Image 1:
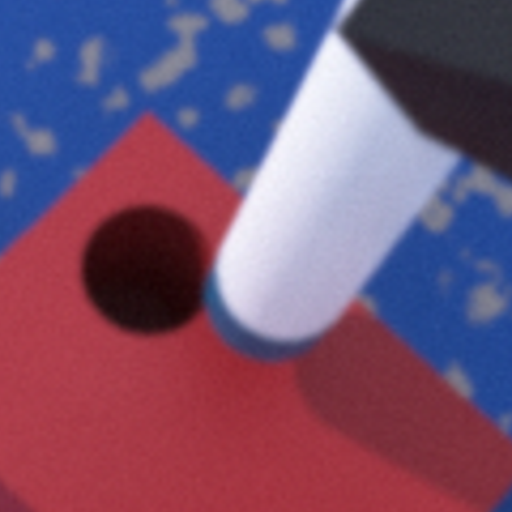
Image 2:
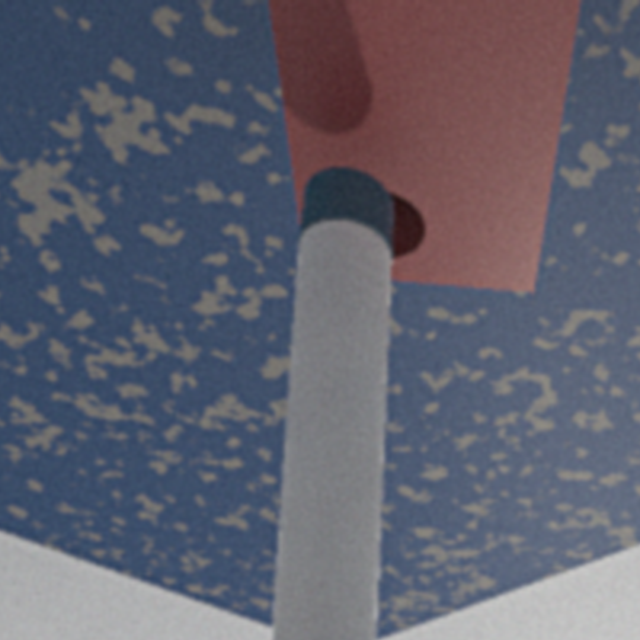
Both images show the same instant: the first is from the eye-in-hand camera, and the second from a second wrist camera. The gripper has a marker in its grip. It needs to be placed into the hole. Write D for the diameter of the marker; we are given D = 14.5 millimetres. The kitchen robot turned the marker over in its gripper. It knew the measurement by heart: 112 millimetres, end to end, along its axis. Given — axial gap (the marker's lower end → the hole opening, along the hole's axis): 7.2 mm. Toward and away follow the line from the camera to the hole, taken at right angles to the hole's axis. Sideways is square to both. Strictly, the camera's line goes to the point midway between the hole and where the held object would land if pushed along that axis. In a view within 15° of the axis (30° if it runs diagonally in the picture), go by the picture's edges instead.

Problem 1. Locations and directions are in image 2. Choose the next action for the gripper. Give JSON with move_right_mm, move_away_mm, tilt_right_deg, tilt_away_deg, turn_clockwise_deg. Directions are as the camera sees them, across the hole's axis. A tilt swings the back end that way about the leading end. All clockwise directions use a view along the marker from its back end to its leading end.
{"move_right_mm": 5.7, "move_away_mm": 12.5, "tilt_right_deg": 0, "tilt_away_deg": 0, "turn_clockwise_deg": 0}
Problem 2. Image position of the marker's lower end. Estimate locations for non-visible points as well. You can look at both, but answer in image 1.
(268, 300)
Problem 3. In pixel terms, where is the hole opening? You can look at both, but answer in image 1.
(148, 269)
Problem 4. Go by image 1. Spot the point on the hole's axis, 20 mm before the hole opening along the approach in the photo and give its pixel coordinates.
(169, 217)
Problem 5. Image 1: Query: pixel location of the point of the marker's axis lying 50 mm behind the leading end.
(360, 154)
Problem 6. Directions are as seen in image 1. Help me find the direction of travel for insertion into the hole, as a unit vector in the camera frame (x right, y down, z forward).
[-0.18, 0.38, 0.91]
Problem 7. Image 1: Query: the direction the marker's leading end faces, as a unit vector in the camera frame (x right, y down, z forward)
[-0.18, 0.38, 0.91]
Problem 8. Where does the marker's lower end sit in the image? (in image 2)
(348, 198)
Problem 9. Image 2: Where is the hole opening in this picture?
(381, 225)
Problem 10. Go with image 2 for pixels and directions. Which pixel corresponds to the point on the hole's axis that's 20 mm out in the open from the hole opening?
(377, 322)
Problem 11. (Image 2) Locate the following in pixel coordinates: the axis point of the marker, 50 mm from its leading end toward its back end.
(333, 472)
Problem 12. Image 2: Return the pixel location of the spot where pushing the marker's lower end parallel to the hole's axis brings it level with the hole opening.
(350, 162)
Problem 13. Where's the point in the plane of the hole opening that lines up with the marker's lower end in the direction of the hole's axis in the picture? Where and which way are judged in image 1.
(258, 317)
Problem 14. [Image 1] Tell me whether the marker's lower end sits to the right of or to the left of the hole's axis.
right
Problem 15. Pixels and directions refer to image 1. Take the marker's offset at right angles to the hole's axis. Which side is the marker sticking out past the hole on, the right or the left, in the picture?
right
